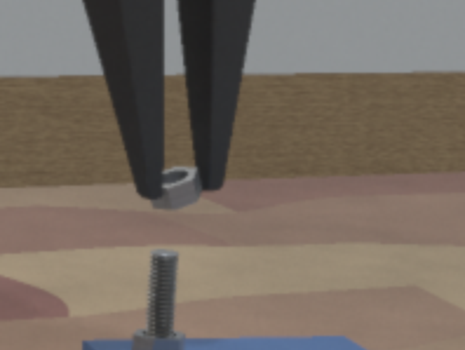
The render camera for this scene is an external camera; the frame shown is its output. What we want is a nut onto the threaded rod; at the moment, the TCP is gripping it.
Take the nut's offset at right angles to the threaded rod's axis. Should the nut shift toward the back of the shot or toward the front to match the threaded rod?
Toward the front
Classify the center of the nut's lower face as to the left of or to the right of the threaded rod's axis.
right
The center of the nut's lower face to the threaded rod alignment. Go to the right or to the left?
left
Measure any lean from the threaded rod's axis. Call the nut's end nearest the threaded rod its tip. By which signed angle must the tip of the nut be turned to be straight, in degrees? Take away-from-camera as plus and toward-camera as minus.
-12°
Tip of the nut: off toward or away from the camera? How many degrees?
Away, 12°
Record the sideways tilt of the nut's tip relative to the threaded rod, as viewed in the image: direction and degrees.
Right, 17°
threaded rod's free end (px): (164, 252)
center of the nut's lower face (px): (178, 200)
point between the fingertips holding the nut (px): (180, 194)
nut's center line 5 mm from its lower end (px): (172, 177)
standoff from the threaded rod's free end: 0.88 cm
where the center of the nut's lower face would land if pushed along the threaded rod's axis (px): (175, 242)
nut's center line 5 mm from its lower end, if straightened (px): (179, 175)
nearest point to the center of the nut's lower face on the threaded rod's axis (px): (167, 208)
